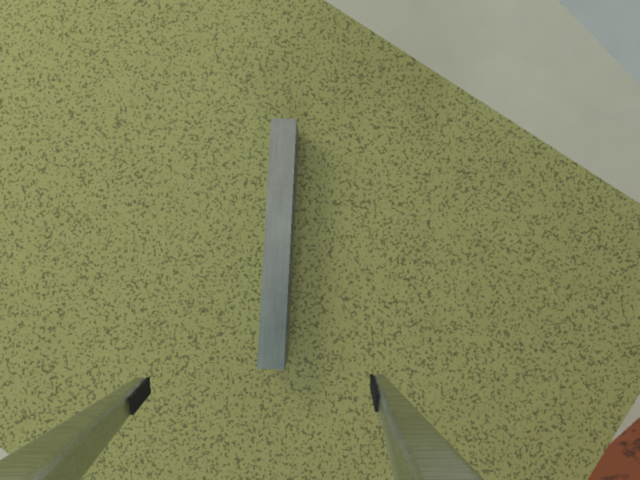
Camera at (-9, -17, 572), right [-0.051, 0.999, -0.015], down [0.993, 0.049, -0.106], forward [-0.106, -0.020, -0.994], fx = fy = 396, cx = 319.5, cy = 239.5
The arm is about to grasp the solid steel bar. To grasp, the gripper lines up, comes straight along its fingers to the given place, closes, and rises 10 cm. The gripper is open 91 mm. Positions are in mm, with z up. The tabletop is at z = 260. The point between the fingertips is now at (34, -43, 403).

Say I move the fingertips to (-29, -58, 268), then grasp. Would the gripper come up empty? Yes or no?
No

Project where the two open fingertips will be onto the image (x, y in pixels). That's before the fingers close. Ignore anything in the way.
(216, 254) and (333, 252)
